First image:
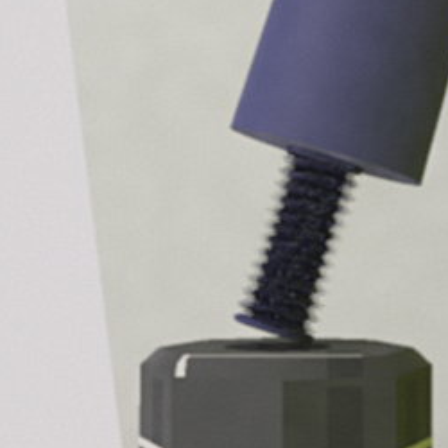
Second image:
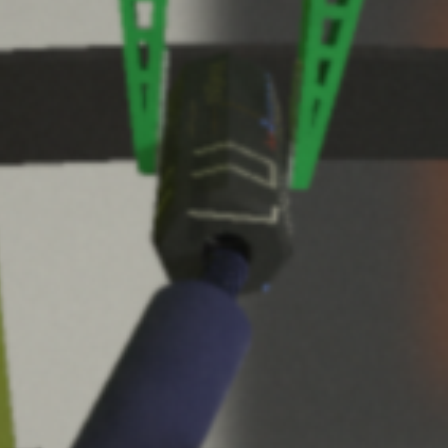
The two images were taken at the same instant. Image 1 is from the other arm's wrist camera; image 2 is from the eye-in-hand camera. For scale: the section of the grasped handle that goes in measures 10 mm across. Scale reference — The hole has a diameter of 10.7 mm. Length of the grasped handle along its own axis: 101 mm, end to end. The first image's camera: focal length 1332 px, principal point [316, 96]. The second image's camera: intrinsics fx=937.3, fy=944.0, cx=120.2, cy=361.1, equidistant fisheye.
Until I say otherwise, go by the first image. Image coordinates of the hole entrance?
[278, 346]
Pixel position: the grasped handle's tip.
[272, 331]
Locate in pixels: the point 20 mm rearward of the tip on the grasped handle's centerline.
[322, 164]
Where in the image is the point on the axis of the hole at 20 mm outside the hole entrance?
[278, 169]
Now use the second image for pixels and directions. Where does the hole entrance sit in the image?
[225, 253]
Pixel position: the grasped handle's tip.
[228, 266]
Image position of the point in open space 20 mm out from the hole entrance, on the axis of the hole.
[225, 312]
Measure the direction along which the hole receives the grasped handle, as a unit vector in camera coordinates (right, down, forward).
[0.09, -0.70, 0.71]
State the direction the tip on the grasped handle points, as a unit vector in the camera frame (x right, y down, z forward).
[0.37, -0.65, 0.66]
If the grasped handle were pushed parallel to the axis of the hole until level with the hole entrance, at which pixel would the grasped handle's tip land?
[228, 262]
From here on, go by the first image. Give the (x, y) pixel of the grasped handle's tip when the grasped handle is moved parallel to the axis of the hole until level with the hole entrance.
[272, 344]
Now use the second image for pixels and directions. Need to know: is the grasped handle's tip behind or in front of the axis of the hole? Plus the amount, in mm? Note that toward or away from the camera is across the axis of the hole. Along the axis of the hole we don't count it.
2.5 mm behind
